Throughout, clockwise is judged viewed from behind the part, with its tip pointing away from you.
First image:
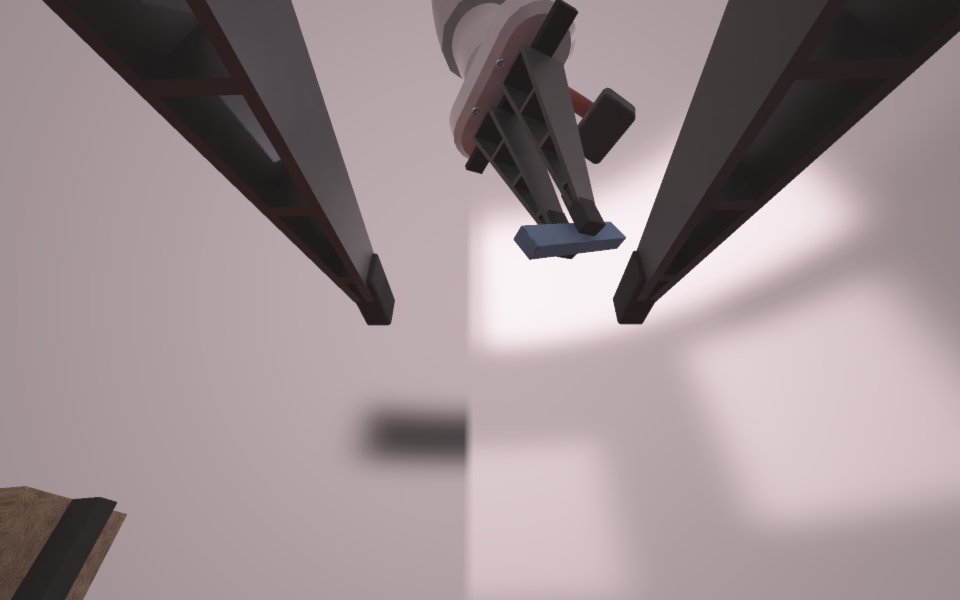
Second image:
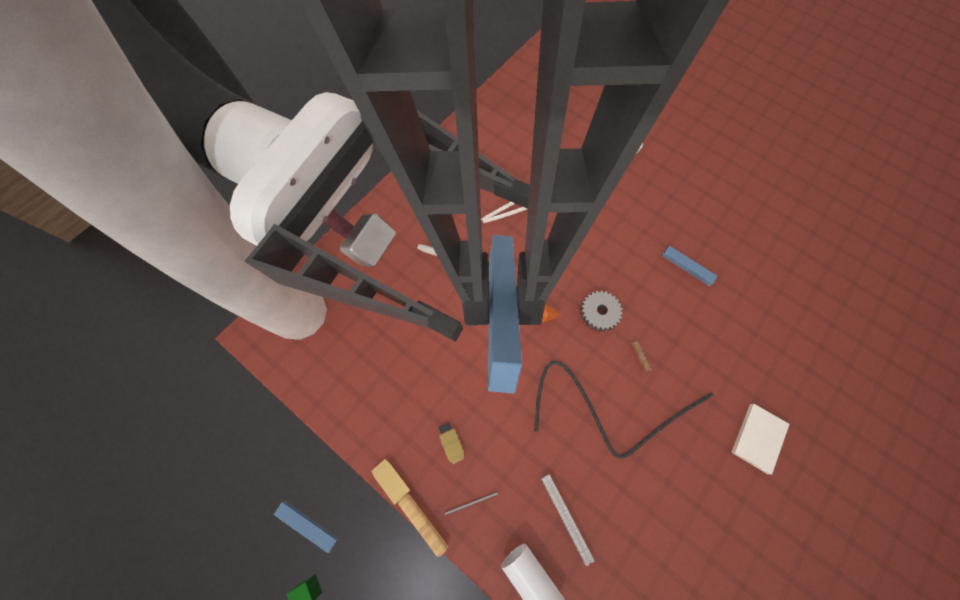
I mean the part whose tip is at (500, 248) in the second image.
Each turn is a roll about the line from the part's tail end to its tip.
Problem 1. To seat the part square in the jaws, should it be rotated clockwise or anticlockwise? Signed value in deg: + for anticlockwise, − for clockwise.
7
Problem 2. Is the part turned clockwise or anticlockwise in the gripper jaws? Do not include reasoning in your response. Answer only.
Clockwise
